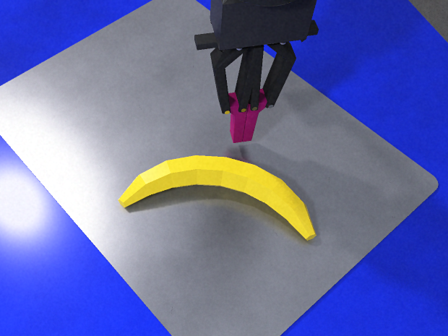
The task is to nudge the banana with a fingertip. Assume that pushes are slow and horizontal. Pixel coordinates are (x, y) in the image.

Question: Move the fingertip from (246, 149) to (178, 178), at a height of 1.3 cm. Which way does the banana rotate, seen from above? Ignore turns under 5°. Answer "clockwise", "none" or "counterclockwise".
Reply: counterclockwise
